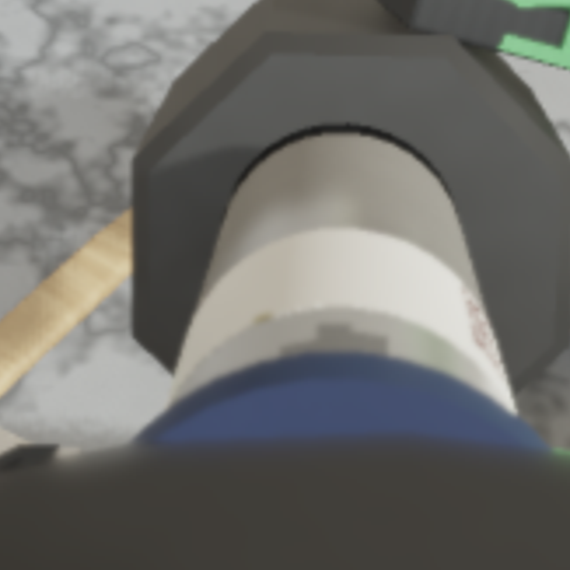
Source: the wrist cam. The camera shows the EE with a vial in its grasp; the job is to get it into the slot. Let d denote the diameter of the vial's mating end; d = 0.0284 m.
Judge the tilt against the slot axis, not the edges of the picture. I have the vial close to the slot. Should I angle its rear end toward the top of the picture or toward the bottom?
Bottom
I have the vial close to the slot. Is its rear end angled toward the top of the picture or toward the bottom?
Top
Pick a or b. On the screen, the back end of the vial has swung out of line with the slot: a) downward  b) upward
b
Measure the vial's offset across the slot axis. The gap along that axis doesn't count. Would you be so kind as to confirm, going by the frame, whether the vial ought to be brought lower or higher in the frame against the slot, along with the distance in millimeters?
Lower, 2.2 mm
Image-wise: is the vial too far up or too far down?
Too far up
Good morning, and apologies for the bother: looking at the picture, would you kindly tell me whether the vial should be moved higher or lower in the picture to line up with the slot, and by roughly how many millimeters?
Lower, by 2.2 mm
